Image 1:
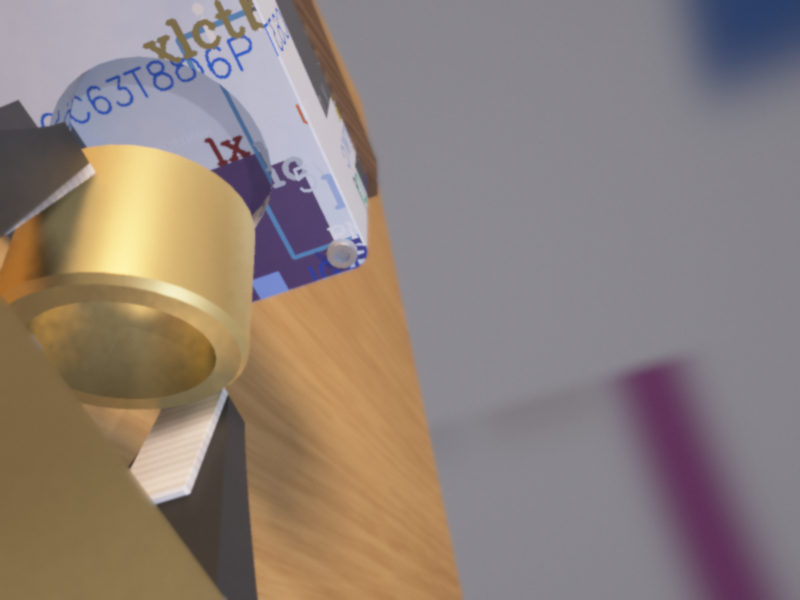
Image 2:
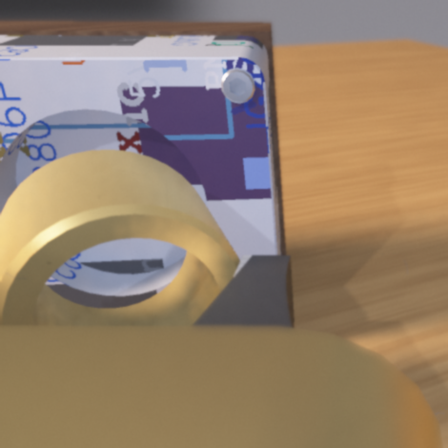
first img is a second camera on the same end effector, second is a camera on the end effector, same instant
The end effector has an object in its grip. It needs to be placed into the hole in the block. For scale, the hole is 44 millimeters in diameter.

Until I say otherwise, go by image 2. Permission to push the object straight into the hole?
No. Tilt the object's back end 19° left and 4° up in the image, pivoting on its leading end. Shift the object 4.9 mm left and 1.7 mm up in the image. Then guide it straight in.
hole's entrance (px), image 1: (163, 168)
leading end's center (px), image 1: (146, 228)
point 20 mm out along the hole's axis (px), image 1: (133, 212)
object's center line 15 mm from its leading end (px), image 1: (134, 291)
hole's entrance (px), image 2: (106, 209)
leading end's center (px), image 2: (113, 245)
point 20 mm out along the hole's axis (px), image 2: (80, 247)
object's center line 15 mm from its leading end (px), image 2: (123, 281)
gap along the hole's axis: 16.4 mm
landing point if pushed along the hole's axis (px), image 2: (130, 215)
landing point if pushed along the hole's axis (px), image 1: (169, 191)
